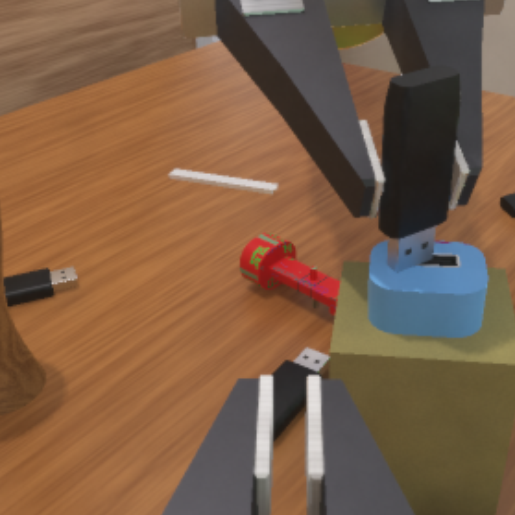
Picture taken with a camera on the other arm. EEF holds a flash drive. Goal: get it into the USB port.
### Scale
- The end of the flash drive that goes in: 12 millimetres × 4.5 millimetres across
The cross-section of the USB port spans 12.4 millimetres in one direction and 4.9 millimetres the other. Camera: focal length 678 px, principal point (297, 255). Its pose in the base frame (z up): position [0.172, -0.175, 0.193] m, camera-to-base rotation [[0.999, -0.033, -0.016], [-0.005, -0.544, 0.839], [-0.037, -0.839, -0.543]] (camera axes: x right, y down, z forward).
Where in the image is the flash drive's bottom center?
(409, 262)

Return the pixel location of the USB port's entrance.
(433, 260)

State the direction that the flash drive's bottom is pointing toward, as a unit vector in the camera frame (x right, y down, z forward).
[0.03, 0.81, 0.58]

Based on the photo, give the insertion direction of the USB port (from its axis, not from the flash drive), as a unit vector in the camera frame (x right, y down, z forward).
[0.04, 0.84, 0.54]

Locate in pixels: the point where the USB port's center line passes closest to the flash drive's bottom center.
(433, 259)

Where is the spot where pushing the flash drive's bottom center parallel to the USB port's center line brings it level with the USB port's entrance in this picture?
(409, 263)

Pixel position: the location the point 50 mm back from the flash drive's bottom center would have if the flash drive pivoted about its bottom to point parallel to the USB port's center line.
(421, 76)

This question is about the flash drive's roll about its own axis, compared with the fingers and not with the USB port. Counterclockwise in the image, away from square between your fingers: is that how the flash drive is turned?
Yes

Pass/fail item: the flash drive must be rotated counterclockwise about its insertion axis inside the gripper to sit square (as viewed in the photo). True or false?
False

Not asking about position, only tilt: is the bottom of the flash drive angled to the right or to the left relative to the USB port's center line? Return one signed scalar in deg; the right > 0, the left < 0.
-1

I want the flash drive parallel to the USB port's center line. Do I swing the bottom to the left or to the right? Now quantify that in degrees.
Right, 1°

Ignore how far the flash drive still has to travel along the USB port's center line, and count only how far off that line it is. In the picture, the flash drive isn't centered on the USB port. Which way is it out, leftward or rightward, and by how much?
Leftward, 6.1 mm

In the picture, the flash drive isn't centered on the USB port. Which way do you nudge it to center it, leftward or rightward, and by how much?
Rightward, 6.1 mm

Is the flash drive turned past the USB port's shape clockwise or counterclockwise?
counterclockwise

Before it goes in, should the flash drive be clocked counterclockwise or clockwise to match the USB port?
clockwise

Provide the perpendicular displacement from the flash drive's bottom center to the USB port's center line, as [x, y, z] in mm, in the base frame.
[6.4, 1.2, 0.0]

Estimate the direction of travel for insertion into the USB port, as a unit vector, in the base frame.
[0.00, 0.00, -1.00]

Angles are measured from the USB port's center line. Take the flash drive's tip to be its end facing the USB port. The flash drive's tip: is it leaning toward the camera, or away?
away

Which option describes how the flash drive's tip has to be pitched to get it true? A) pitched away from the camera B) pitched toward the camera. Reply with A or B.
B

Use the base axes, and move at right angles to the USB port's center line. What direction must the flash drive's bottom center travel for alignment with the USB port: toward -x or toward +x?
+x

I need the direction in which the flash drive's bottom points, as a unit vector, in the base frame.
[-0.01, 0.05, -1.00]
